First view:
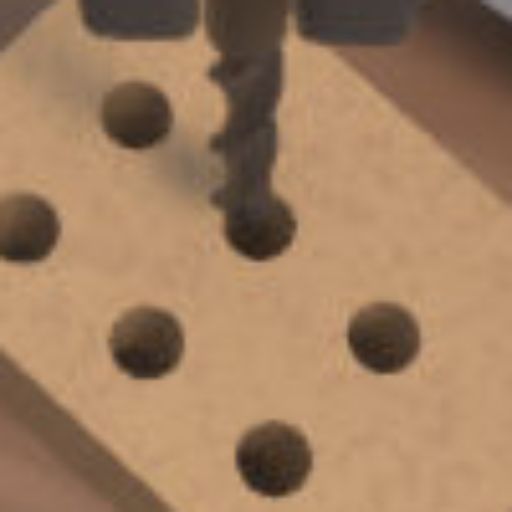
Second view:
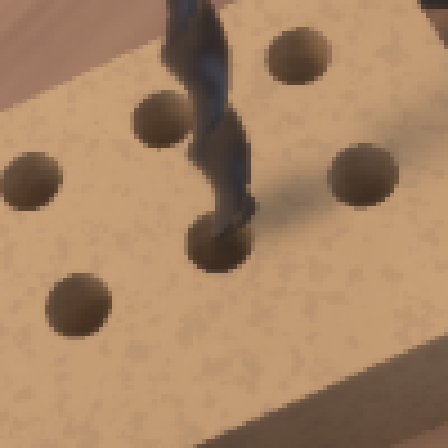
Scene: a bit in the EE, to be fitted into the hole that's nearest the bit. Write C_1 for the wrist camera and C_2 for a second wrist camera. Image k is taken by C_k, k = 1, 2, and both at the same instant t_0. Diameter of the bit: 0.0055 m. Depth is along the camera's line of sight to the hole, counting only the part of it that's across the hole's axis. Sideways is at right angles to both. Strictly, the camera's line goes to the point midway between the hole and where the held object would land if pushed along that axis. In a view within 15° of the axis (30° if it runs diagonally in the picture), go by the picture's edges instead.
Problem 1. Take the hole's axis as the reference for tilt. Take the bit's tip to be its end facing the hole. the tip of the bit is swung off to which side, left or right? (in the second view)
left
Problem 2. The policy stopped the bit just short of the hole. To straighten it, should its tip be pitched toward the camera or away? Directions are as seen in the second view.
Its tip should be pitched away from the camera.
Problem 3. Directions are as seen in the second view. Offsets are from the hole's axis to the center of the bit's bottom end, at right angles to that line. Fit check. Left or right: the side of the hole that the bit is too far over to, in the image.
Right
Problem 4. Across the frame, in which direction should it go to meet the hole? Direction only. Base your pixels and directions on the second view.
left
